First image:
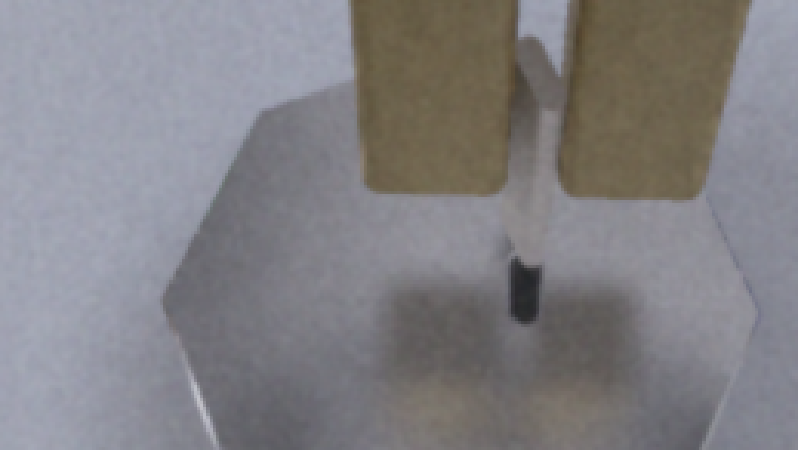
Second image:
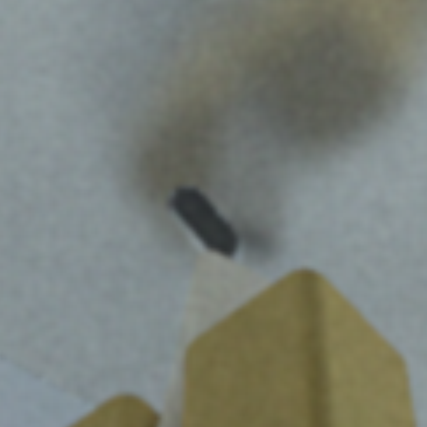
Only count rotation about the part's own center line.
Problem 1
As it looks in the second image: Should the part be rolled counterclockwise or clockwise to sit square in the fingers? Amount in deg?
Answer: 24° clockwise
